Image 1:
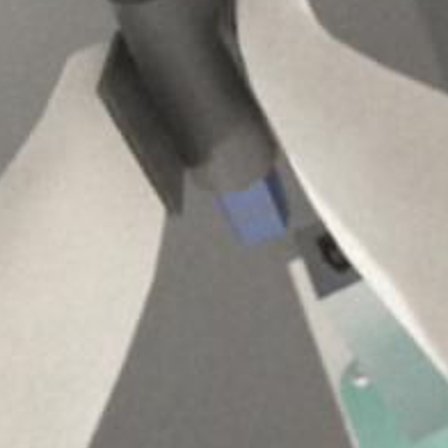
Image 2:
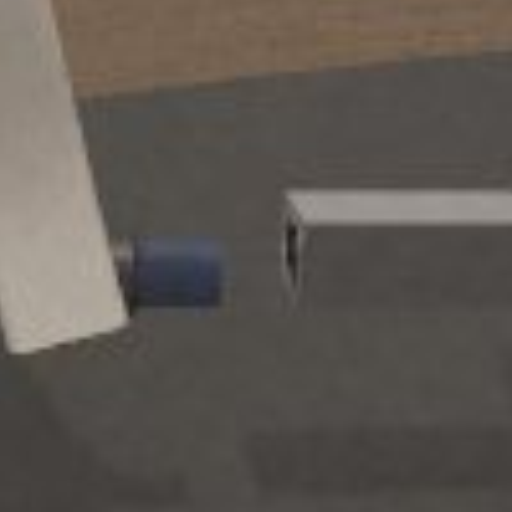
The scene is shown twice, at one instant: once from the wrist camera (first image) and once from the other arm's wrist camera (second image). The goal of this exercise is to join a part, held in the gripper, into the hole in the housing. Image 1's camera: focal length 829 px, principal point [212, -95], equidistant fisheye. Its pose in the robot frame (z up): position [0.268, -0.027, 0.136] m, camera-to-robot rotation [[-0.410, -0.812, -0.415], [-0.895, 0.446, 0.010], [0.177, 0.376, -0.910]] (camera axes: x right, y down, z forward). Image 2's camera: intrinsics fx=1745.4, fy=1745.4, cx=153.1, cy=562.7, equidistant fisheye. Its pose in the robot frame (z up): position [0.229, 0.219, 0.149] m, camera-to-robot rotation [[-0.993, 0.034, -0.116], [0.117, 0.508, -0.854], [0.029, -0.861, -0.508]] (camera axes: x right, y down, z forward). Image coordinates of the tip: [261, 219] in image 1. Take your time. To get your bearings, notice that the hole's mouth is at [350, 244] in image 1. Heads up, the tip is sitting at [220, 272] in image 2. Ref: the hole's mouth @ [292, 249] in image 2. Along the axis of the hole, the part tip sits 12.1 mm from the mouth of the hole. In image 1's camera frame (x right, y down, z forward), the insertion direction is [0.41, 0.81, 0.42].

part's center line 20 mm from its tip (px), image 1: [212, 109]
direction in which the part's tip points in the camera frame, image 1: [0.32, 0.86, 0.41]
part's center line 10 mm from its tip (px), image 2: [151, 271]
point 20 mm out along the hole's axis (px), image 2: [159, 250]
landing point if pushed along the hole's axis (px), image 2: [303, 271]
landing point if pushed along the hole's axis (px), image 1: [293, 270]
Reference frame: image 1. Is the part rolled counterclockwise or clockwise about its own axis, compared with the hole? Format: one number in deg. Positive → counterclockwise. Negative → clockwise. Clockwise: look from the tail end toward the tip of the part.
-4
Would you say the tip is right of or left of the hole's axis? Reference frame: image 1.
left
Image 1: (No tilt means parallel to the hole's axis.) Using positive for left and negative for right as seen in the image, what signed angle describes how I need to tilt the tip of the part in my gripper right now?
-6°
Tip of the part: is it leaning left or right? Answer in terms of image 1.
Left.
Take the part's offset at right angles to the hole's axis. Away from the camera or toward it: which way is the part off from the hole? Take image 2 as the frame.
toward
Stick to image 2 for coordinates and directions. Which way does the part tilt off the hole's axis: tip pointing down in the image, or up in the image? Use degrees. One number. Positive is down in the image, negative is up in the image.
2
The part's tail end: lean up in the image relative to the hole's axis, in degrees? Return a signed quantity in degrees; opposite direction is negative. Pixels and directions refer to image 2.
2
